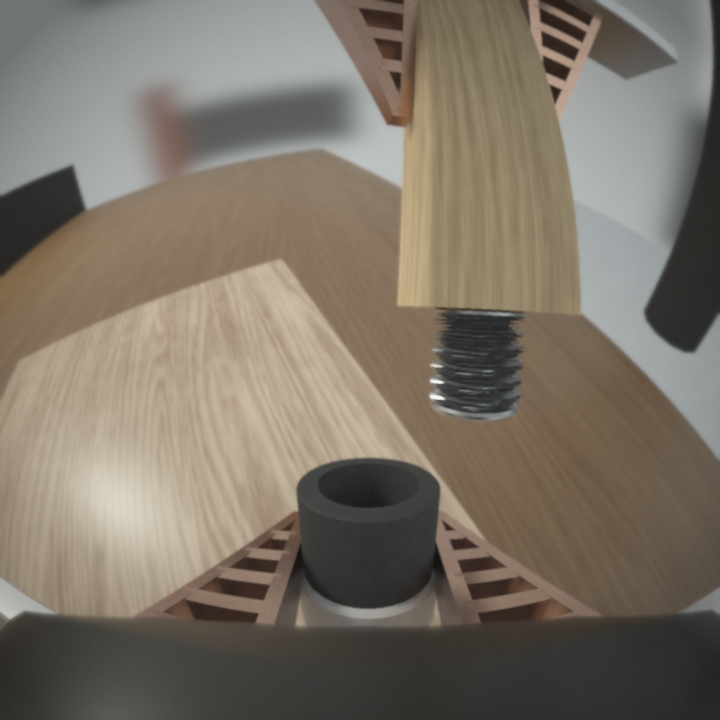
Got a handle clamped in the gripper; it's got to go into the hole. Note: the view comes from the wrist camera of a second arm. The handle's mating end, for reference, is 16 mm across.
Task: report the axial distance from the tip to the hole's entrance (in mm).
11.9
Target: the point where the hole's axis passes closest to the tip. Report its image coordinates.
[368, 414]
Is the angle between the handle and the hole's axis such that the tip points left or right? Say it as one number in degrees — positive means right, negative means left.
-1
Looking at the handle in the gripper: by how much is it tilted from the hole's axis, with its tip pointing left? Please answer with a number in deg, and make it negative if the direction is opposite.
+1
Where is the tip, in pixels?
[474, 407]
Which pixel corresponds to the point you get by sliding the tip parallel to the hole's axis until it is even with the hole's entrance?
[469, 471]
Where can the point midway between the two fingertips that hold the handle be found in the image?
[471, 134]
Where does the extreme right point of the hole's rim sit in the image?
[419, 485]
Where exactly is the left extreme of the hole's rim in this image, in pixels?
[319, 478]
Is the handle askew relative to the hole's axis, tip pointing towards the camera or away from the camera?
Away
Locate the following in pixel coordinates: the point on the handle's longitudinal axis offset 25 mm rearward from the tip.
[480, 259]
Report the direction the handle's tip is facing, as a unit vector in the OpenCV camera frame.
[-0.01, 0.98, 0.18]
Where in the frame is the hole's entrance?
[368, 482]
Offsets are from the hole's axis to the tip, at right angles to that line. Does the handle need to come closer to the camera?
Yes.
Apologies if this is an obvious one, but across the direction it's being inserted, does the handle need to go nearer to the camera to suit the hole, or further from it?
nearer
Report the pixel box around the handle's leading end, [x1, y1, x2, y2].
[432, 396, 515, 421]
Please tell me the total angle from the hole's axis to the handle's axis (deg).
4
